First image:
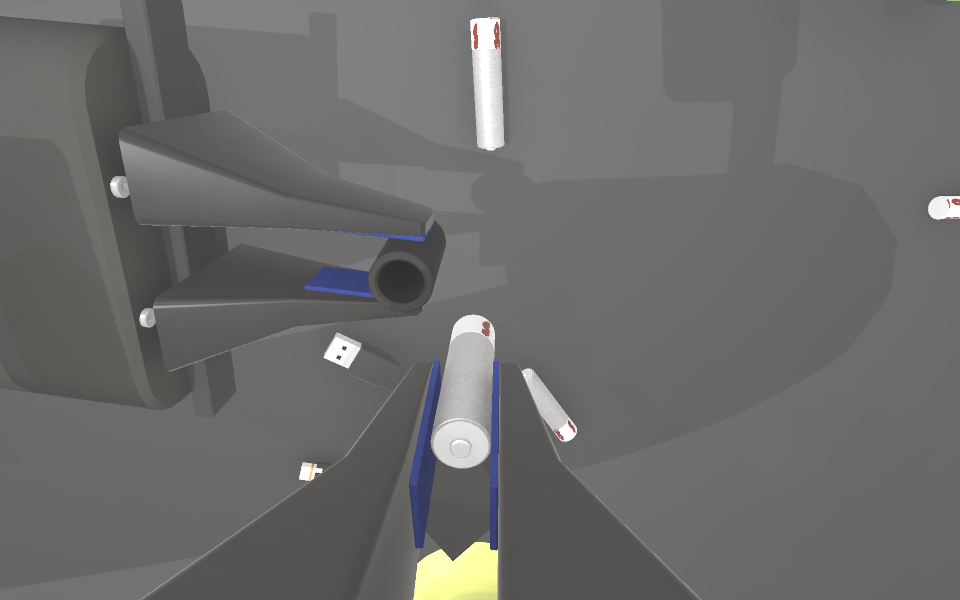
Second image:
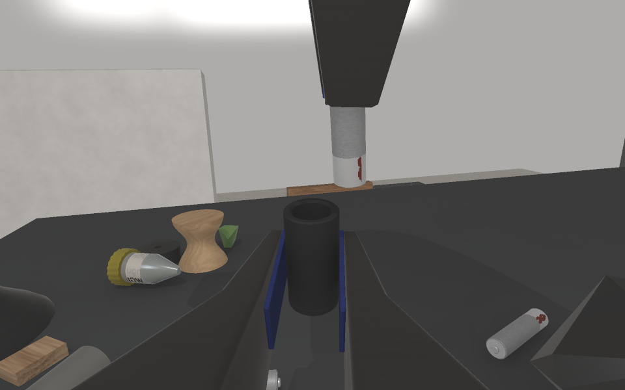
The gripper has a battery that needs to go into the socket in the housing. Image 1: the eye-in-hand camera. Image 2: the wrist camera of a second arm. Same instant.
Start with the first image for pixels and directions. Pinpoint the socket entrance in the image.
[400, 283]
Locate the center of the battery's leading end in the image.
[473, 333]
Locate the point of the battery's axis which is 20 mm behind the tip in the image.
[469, 374]
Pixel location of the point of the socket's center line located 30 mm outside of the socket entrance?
[372, 346]
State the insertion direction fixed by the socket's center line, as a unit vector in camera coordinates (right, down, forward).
[0.04, -0.42, 0.91]
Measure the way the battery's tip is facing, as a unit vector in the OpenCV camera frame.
[0.04, -0.37, 0.93]
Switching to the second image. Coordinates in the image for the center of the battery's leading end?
[349, 182]
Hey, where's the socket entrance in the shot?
[311, 209]
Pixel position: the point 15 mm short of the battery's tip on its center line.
[348, 137]
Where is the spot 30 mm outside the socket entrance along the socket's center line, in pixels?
[308, 99]
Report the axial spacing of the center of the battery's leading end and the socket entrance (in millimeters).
0.7
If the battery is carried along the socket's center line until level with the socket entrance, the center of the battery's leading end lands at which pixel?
[349, 184]
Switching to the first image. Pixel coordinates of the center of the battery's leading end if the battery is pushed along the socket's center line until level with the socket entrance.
[473, 332]
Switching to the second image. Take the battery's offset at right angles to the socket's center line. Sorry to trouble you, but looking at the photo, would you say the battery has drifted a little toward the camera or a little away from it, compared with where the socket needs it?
away
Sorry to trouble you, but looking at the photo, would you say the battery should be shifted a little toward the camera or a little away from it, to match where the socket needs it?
toward
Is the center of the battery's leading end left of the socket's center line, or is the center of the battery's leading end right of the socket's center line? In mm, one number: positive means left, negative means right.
-11.6
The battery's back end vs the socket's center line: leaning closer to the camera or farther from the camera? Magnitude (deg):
0.2 degrees closer
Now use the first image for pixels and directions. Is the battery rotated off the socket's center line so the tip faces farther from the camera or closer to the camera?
farther
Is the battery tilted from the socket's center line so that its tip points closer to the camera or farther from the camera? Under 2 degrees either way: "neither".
farther
